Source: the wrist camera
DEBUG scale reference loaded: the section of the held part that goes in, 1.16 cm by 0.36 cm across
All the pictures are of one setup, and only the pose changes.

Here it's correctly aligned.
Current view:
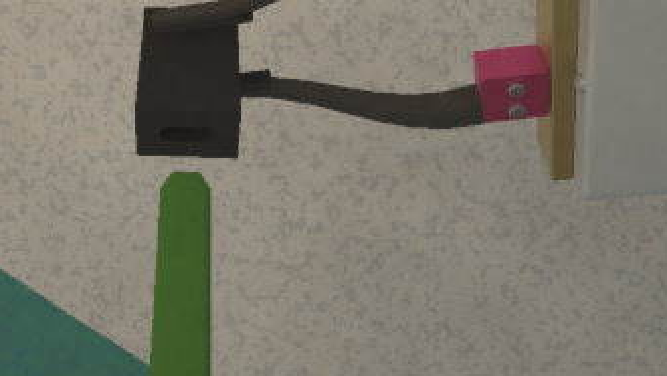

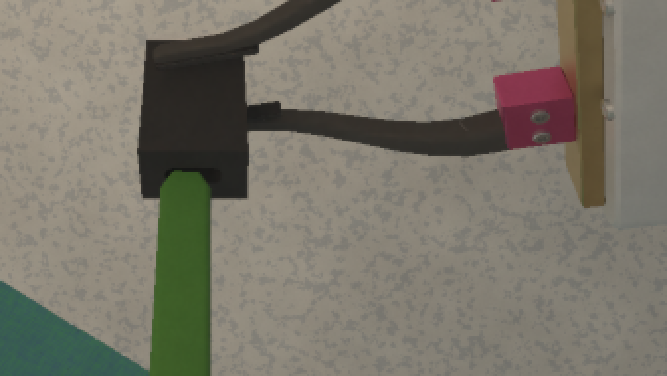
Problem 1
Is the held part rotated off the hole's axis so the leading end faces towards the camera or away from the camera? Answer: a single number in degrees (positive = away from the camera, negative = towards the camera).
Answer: 0
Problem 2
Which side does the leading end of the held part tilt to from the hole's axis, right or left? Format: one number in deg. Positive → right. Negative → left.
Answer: 0

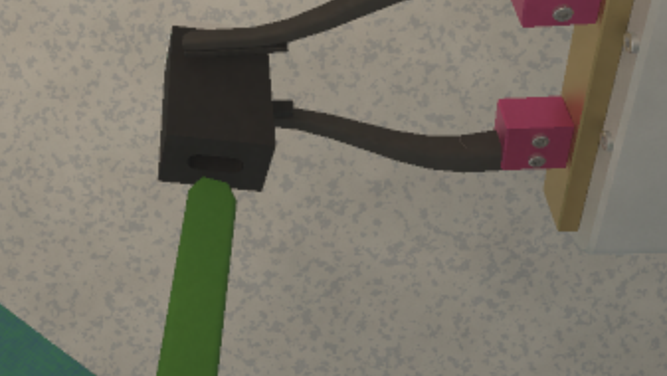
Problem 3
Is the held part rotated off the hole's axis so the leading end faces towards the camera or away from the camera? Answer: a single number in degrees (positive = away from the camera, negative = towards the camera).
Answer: 3
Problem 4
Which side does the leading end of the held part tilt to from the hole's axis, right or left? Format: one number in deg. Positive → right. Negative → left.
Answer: 7

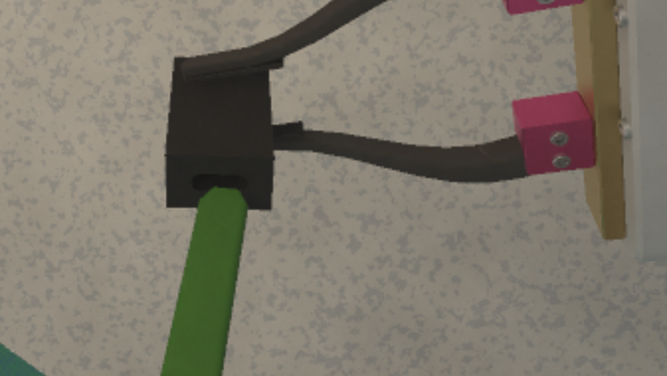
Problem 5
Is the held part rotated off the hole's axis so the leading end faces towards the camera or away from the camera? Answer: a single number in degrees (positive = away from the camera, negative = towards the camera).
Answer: -1
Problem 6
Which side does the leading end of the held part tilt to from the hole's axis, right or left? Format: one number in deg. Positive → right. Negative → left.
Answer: 8

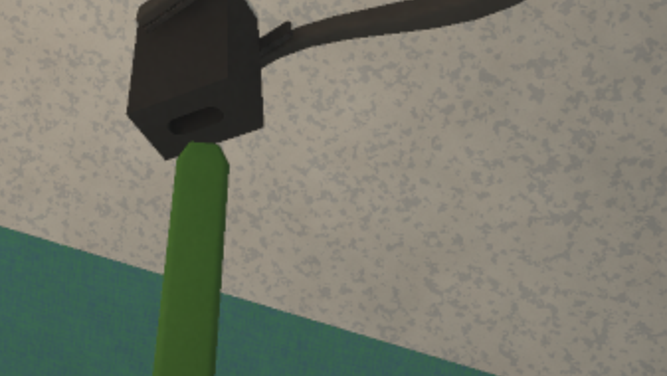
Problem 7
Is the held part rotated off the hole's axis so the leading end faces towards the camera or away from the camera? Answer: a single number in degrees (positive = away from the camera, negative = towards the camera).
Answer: -18
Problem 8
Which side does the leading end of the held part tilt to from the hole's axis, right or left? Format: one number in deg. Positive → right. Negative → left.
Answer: 4

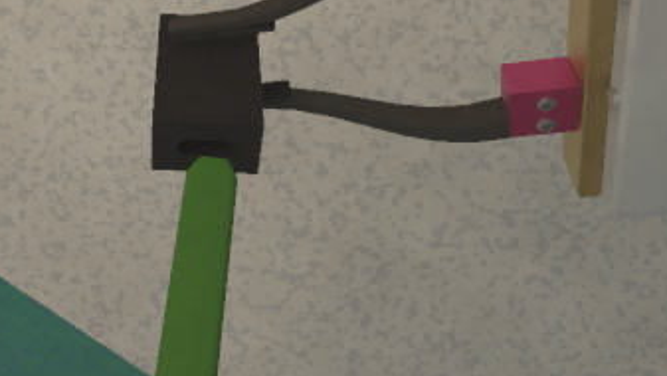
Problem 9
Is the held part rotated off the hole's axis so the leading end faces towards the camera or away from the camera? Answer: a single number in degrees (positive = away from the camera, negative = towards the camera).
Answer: -8
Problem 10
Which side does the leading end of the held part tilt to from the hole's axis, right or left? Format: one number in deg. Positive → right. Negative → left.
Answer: 7

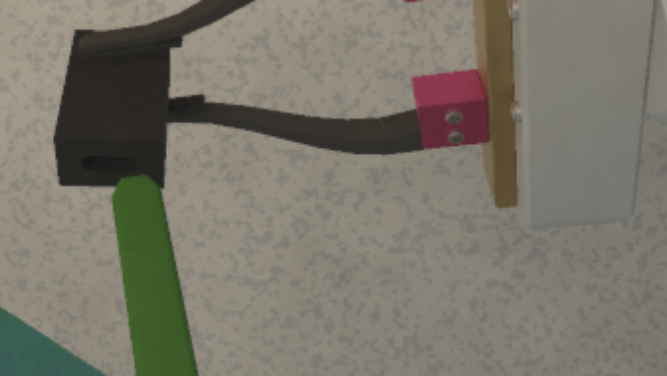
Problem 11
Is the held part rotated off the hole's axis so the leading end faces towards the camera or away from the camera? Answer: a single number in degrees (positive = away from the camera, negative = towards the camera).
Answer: 2
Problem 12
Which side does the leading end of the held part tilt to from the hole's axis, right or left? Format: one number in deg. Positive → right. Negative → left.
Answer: -12

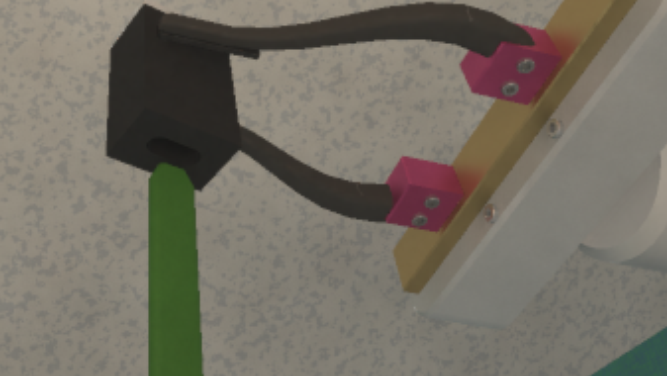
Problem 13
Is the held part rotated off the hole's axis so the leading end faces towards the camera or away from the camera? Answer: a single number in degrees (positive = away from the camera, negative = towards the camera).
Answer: -6
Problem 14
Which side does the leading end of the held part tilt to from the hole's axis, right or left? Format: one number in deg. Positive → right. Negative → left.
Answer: 1
